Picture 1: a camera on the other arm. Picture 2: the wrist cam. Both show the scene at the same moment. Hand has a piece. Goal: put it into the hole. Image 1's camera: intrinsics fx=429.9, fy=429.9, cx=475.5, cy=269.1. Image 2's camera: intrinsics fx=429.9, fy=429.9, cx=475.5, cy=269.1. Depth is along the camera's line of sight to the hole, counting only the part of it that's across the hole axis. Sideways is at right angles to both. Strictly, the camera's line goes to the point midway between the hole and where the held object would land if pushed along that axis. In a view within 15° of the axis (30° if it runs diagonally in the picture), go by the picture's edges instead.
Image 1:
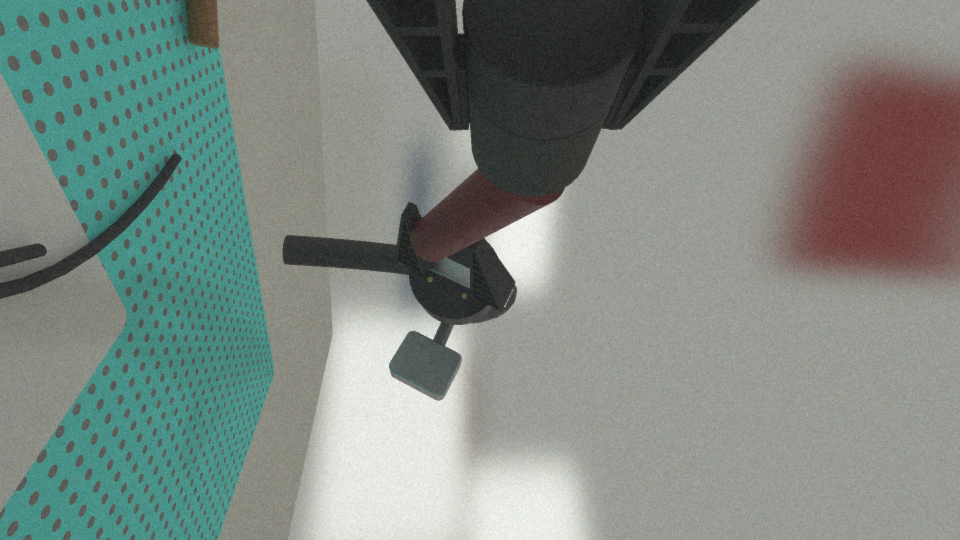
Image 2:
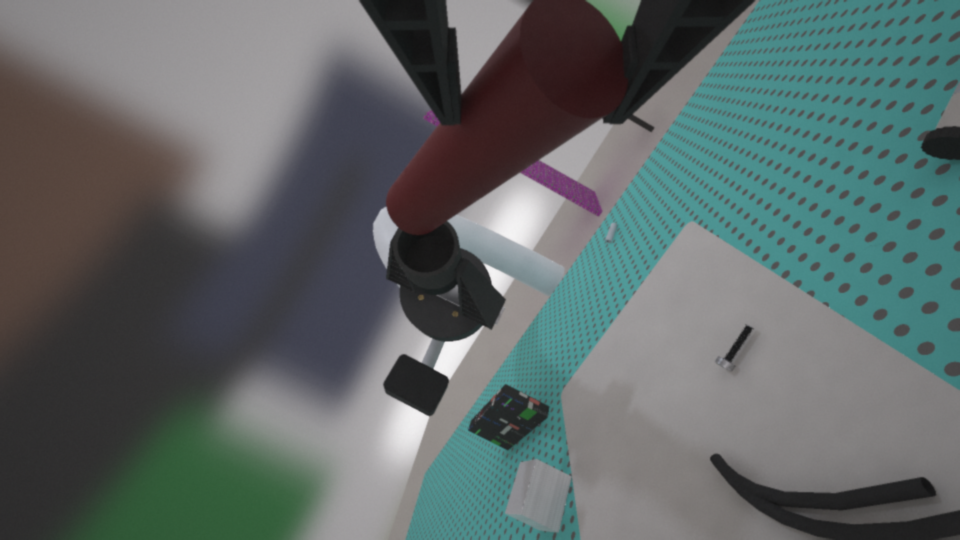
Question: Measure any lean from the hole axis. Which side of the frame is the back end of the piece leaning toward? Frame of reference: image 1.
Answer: Left
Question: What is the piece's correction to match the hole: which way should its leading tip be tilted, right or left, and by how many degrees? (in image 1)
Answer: Left, 26 degrees
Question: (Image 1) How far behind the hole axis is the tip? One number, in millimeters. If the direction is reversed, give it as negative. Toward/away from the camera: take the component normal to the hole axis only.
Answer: +10.1
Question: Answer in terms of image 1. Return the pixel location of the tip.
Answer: x=535, y=168
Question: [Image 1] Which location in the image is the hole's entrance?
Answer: x=530, y=143
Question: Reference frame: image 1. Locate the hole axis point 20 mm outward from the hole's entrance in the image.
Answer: x=525, y=172
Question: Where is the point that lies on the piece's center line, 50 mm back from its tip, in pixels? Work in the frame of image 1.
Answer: x=484, y=203
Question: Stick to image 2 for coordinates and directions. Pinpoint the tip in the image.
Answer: x=415, y=205
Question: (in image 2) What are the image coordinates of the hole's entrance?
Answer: x=425, y=244
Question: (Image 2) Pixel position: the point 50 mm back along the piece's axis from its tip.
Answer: x=449, y=174
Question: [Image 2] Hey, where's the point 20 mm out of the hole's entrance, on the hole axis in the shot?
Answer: x=421, y=233
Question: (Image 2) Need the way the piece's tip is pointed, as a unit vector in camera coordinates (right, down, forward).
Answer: [-0.41, 0.13, 0.90]
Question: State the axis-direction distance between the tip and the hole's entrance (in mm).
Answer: 33.8 mm
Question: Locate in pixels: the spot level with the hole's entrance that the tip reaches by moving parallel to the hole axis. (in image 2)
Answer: x=424, y=227
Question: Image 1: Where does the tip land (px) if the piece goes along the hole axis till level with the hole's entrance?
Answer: x=546, y=119
